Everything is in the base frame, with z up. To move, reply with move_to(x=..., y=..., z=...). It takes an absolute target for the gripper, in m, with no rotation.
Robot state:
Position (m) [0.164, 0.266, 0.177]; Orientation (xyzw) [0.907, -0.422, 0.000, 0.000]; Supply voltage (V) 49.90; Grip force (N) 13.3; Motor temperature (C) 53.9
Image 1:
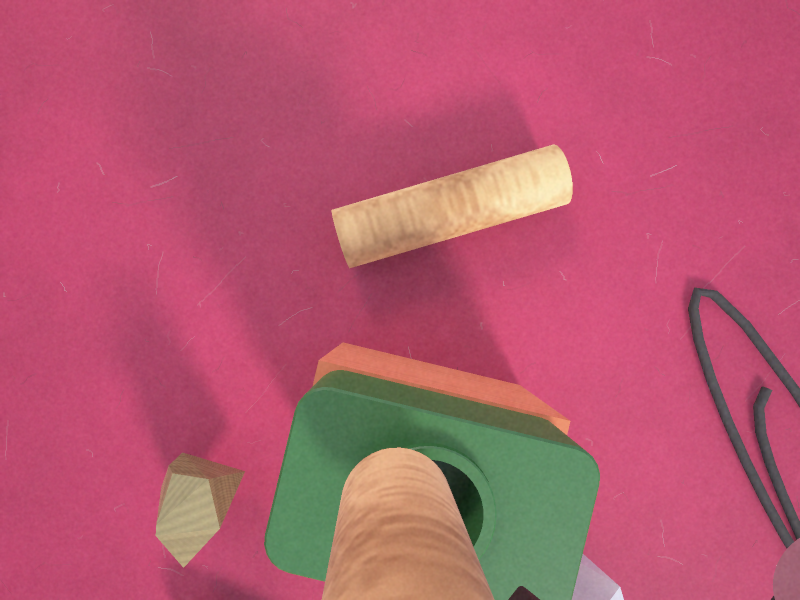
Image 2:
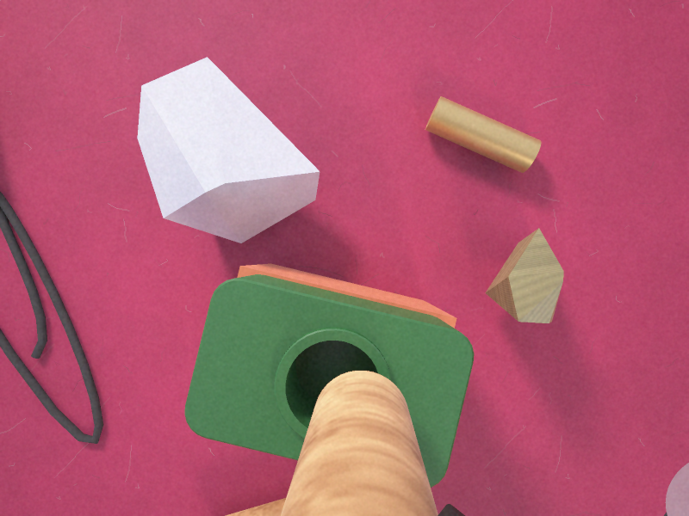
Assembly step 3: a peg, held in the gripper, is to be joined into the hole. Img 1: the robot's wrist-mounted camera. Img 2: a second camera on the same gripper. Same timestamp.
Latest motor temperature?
53.9 C
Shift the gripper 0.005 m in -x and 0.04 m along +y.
move_to(x=0.159, y=0.306, z=0.177)
